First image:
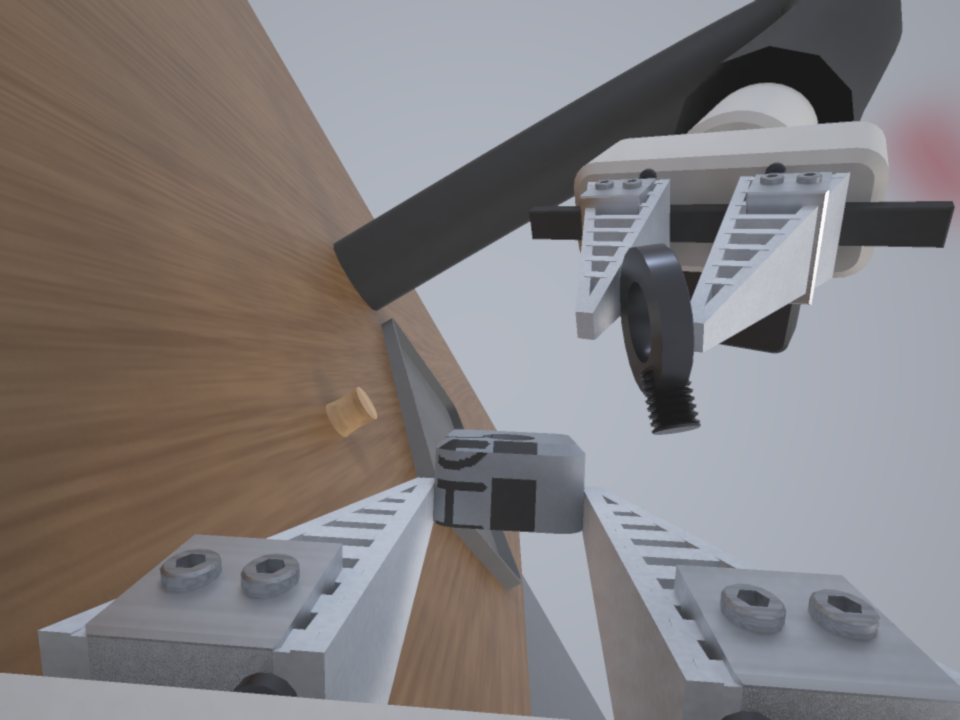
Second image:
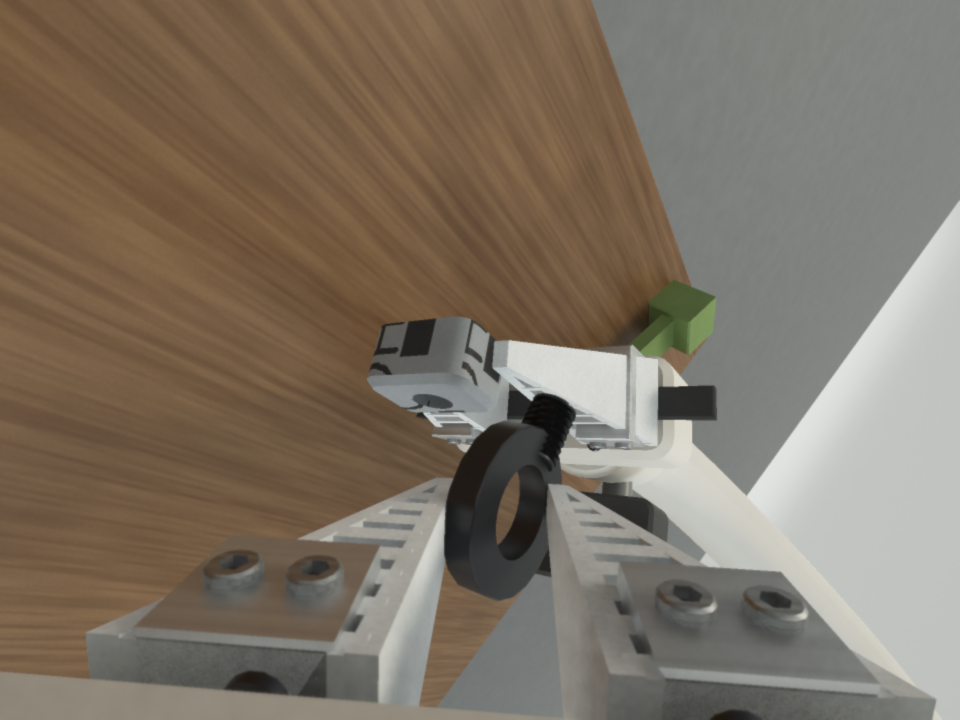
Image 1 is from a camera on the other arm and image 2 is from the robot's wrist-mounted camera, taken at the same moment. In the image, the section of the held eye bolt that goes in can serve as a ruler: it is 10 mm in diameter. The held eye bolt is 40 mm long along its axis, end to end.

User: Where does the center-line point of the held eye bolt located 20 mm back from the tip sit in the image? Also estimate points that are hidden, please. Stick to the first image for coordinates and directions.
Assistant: [656, 337]

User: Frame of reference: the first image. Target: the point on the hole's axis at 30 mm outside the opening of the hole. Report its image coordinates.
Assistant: [515, 288]

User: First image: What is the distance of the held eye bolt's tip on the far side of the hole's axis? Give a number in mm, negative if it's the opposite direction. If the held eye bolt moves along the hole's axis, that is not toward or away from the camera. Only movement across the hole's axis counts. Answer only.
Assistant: 8

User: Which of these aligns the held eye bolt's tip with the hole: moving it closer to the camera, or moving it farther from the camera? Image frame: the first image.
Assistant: Closer

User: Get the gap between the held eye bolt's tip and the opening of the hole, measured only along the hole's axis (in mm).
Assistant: 3

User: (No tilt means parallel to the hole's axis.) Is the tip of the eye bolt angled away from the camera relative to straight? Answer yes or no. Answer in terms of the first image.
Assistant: no

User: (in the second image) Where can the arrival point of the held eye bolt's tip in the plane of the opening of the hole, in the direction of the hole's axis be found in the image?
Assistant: [556, 394]

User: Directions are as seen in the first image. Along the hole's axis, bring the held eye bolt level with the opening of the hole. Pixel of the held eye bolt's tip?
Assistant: [675, 443]

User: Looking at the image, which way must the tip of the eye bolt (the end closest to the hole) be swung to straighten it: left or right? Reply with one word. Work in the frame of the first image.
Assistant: left

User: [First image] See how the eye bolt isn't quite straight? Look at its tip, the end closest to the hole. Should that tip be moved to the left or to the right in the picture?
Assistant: Left

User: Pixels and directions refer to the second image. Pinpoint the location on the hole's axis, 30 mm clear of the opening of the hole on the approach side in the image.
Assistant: [405, 526]

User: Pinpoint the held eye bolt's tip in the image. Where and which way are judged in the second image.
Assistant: [554, 406]

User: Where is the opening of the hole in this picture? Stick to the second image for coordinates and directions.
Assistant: [432, 401]

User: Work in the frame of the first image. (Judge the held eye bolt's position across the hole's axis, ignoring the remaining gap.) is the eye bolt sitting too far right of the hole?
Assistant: yes

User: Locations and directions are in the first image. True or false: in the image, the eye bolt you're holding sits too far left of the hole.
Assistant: False

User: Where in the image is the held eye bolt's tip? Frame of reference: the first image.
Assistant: [676, 430]

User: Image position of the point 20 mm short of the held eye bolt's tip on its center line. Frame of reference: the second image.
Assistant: [517, 490]

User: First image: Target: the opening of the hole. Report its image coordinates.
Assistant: [509, 437]

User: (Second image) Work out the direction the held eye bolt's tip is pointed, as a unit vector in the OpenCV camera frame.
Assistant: [0.43, -0.77, 0.48]
